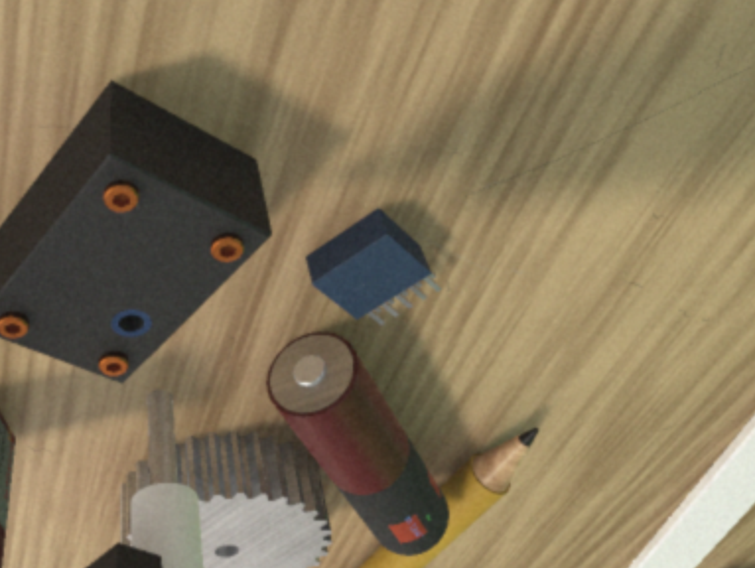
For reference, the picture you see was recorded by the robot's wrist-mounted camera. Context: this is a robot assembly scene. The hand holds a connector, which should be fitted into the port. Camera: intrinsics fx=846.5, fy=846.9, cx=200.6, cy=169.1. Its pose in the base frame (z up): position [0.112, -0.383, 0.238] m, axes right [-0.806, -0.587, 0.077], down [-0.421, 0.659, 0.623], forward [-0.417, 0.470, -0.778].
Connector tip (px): (159, 394)
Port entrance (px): (131, 323)
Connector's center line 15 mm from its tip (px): (163, 481)
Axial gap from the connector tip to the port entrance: 19.8 mm
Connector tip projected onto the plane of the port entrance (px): (155, 300)
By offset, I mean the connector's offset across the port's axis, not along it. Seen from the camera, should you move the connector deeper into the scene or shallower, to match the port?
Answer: Deeper
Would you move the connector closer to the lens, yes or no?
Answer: No
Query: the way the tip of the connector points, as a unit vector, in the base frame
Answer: [0.00, 0.00, -1.00]
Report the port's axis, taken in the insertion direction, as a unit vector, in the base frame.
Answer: [0.00, 0.00, -1.00]
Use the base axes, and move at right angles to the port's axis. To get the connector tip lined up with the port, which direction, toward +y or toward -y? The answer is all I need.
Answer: +y
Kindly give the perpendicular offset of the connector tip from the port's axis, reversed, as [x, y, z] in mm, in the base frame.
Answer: [0.3, 7.1, 0.0]
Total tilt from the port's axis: 0.1°
